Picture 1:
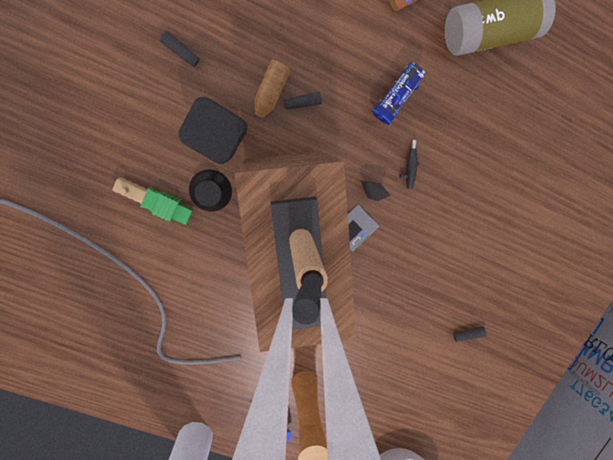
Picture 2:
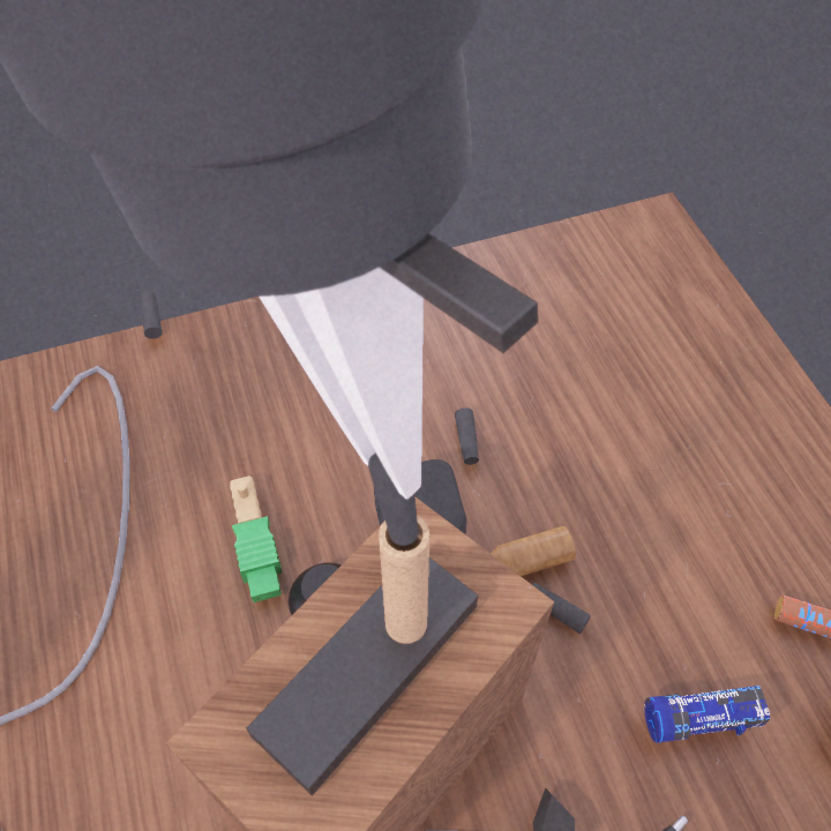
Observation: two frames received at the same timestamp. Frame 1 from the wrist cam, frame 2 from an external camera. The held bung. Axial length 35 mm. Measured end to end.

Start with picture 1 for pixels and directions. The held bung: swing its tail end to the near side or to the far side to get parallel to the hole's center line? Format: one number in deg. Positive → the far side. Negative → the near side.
4
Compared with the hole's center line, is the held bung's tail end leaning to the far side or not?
No
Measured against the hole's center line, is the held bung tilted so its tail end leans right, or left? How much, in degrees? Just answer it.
Left, 11°
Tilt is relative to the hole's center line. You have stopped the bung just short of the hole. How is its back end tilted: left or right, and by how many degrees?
Left, 11°
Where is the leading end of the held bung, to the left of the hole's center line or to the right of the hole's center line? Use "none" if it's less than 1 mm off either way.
none
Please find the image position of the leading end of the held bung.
(312, 281)
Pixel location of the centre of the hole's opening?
(312, 280)
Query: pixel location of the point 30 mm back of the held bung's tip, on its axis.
(306, 307)
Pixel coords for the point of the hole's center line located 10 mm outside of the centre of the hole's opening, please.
(314, 288)
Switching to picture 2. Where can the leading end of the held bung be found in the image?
(404, 533)
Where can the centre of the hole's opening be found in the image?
(404, 534)
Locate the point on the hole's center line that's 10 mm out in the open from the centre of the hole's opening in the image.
(403, 519)
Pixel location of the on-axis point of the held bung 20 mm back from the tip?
(395, 494)
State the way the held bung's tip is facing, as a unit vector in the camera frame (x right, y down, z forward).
[0.12, 0.68, 0.72]
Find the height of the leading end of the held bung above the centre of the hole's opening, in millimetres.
1.0 mm
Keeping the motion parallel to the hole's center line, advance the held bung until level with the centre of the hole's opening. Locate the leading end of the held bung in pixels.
(404, 534)
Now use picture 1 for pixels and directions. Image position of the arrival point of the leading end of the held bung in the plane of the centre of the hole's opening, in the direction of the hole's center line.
(312, 281)
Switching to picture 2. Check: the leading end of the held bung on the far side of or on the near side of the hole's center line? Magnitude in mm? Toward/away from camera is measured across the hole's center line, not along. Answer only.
Near side, 0.3 mm
